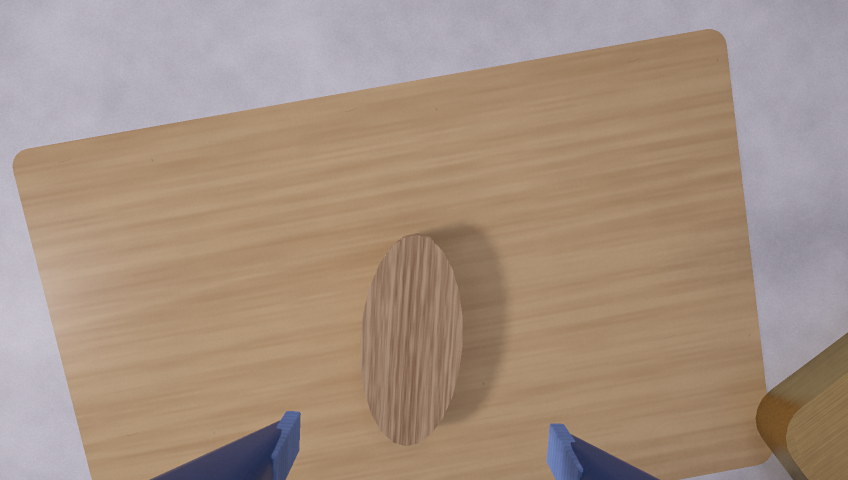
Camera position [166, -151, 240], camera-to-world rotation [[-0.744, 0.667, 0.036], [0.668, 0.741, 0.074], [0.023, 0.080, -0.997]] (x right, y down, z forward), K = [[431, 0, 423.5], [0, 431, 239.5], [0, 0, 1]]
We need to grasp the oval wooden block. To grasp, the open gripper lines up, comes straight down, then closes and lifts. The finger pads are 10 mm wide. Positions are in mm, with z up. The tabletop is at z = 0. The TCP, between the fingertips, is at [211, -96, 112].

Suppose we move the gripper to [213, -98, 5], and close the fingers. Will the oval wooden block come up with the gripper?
Yes.

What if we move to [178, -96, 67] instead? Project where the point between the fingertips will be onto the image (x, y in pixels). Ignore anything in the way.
[482, 326]

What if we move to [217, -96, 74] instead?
[411, 395]

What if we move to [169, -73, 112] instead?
[572, 400]

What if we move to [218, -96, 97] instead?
[410, 426]

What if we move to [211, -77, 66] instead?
[452, 410]

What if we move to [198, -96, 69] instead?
[445, 360]
